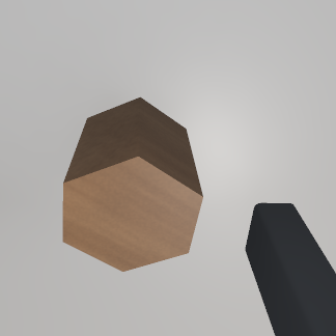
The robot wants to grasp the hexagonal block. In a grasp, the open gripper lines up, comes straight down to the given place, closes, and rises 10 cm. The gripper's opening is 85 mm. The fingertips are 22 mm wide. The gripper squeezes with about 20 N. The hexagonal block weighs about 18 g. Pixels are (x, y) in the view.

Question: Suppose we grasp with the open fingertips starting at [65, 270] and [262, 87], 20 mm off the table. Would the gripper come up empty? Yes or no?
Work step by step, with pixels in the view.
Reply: Way in: clear.
The fingers overlap it by 13 mm from their tips.
Width at the pads: 32 mm
Once gripped, the pads press on it head-on.
Weight: about 18 g
Center of mass: [132, 178], 6 mm horizontally from the middle of where it's gripped
The pads can hold that.
Answer: No
